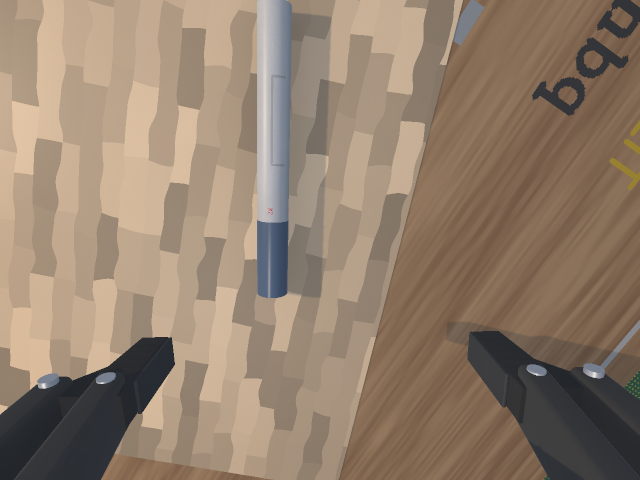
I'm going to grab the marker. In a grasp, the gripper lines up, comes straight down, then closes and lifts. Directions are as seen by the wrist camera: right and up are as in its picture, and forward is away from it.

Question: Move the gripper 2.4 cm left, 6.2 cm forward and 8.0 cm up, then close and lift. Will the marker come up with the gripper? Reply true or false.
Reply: true

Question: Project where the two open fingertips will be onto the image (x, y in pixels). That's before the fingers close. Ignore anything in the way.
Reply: [174, 157] and [371, 153]

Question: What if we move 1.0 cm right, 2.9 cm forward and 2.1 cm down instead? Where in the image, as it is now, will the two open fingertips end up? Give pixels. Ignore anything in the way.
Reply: [225, 379] and [464, 374]

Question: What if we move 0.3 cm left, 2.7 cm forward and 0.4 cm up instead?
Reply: [191, 320] and [433, 316]
